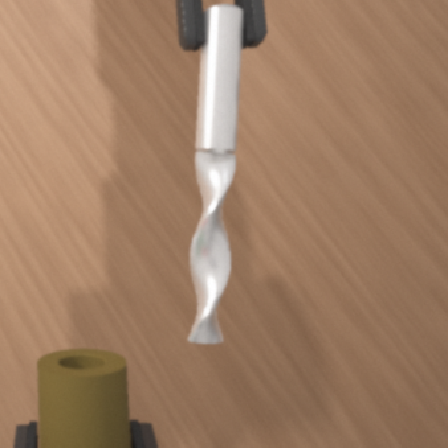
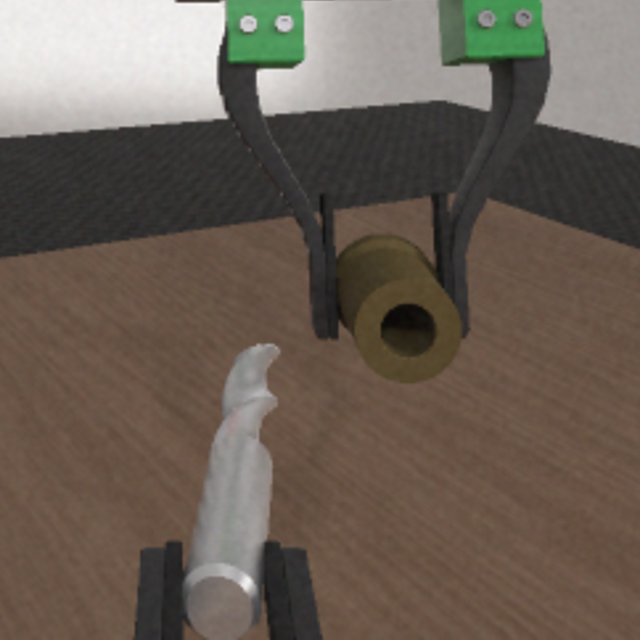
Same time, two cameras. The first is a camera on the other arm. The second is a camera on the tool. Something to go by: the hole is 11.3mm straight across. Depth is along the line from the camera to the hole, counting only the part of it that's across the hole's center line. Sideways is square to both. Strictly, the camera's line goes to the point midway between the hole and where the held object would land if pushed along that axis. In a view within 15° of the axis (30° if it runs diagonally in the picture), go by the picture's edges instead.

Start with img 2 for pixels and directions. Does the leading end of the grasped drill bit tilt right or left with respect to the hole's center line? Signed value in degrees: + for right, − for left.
+6
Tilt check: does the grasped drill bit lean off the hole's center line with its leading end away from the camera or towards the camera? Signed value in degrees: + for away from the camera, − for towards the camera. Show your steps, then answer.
Leading end at (256, 357)
50 mm back along its center line: (239, 470)
If it were straight, that would be at (277, 482)
The difference has a component of 22.2 px towards the camera
At about 6.28 px/mm, that's 22.2 / 6.28 = 3.5 mm
Its back end leans asin(3.5 / 50) = 4° that way, so its leading end points away from the camera
Answer: +4
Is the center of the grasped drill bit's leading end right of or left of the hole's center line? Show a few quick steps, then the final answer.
Leading end at (256, 357), hole at (408, 331)
Gap along the axis ≈ 3.3 mm
Pushed straight in, it lands at (255, 351)
Its miss has a component of 150.2 px left
Scale that way ≈ 4.83 px/mm
Offset = 150.2 / 4.83 = 31.1 mm
Answer: left
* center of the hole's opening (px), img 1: (81, 361)
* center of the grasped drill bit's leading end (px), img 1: (205, 340)
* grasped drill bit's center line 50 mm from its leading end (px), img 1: (216, 144)
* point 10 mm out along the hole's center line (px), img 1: (80, 319)
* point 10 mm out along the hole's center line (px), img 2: (419, 350)
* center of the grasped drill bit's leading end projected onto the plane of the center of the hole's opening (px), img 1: (206, 353)
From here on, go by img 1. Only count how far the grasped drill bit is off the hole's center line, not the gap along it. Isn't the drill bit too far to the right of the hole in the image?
Yes
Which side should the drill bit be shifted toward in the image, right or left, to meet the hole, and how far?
Left, 30.7 mm
